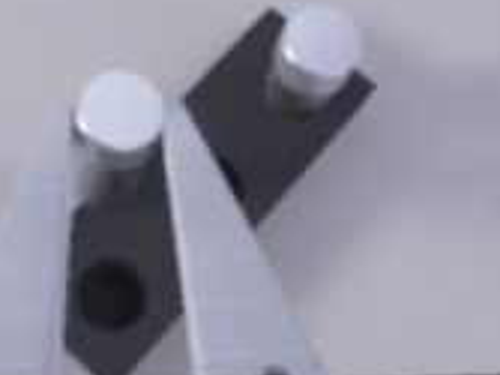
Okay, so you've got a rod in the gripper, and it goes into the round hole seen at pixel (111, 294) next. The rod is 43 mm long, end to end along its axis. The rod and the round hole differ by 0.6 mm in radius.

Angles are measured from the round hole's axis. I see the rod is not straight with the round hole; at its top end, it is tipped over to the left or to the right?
It is tipped to the right.

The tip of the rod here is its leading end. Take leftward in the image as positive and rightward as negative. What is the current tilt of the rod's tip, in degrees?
5°

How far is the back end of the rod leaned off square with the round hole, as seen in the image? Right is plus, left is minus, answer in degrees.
5°

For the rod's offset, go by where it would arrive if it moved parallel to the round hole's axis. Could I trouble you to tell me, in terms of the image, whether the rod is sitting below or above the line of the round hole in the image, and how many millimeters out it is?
Above, 31 mm

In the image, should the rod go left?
No

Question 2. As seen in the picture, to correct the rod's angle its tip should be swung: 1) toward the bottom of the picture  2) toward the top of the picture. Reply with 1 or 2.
2
